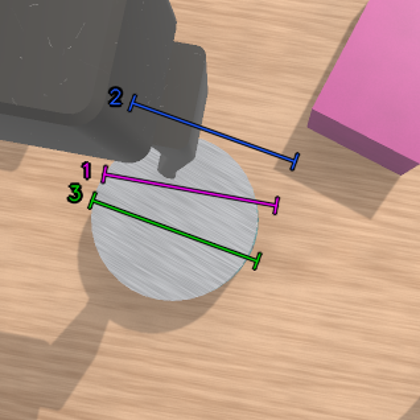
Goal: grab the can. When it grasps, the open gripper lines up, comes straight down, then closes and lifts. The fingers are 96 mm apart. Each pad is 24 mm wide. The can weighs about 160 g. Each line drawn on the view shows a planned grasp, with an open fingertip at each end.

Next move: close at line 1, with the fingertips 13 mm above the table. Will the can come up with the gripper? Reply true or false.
true
